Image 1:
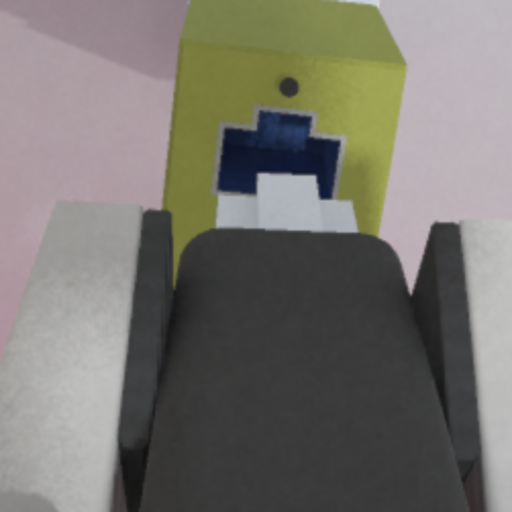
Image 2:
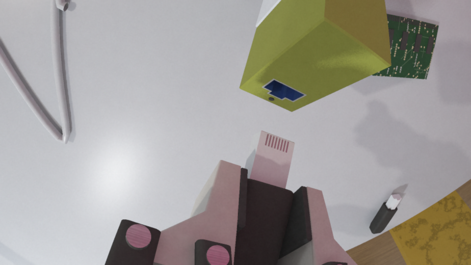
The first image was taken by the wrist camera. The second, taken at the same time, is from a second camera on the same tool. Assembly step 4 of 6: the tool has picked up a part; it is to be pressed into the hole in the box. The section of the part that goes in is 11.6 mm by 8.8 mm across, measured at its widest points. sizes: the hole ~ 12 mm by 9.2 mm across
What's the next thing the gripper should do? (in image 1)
Twist the part 4° clockwise, as seen from its back end. Then guide it straight in.
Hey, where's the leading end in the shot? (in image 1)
[282, 231]
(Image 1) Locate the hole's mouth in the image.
[278, 165]
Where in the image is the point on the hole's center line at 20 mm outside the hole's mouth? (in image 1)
[282, 246]
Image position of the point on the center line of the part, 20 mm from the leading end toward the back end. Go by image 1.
[288, 343]
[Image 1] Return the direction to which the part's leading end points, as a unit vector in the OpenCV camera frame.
[0.05, -0.24, 0.97]
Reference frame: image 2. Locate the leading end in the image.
[273, 138]
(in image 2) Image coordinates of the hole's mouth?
[284, 90]
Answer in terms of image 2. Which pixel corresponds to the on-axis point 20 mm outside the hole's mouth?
[272, 147]
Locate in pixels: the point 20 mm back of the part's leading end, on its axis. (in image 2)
[258, 202]
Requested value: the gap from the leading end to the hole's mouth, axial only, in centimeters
1.70
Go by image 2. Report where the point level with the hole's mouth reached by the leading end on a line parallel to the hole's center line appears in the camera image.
[283, 90]
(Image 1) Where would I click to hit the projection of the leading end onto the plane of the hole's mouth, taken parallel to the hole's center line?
[278, 164]
